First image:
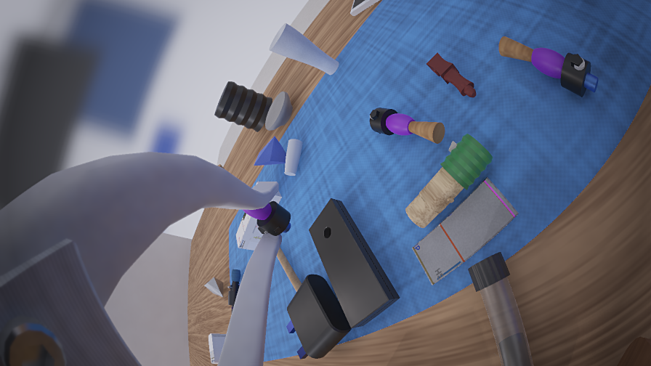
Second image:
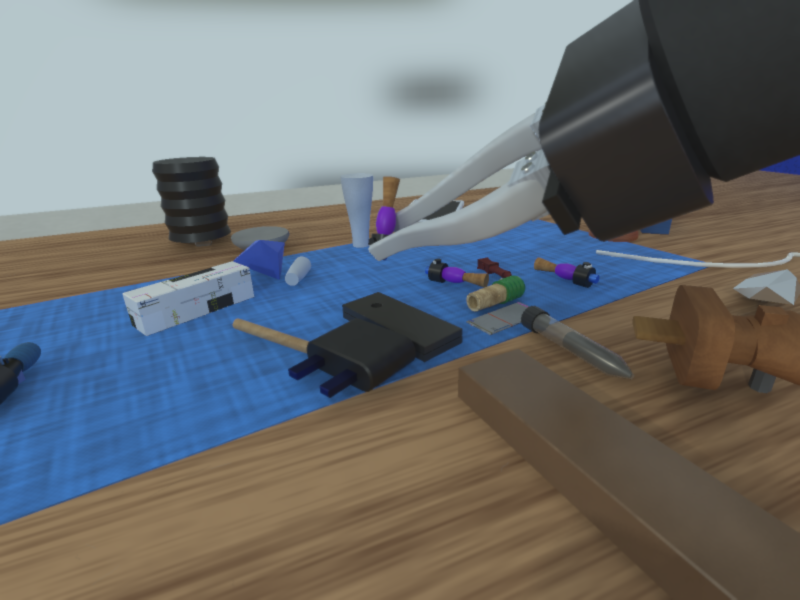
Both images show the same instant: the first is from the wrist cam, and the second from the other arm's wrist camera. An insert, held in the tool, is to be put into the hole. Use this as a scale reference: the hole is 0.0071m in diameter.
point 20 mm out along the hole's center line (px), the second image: (374, 274)
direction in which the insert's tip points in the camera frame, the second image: [-0.13, 0.99, 0.07]
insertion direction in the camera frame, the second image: [0.03, 0.91, 0.41]
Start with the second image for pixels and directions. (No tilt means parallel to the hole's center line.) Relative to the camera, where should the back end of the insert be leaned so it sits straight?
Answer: Toward the camera
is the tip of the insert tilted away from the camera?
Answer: no
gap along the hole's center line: 29.7 mm
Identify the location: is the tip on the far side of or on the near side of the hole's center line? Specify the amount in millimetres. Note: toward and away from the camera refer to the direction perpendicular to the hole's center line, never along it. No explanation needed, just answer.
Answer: near side, 2.1 mm
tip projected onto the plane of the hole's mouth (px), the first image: (331, 235)
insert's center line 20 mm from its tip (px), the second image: (385, 225)
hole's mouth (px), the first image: (327, 232)
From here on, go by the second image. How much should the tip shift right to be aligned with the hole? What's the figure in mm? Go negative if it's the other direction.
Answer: -4.1
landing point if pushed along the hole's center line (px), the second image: (383, 306)
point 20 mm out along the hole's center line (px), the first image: (298, 227)
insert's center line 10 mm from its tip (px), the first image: (273, 218)
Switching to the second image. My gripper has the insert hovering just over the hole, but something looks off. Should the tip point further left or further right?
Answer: Further right.
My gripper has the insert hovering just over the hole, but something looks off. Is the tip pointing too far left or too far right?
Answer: Too far left.
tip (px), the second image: (381, 259)
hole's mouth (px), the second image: (376, 305)
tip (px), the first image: (286, 227)
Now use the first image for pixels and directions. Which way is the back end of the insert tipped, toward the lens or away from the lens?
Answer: Toward the lens
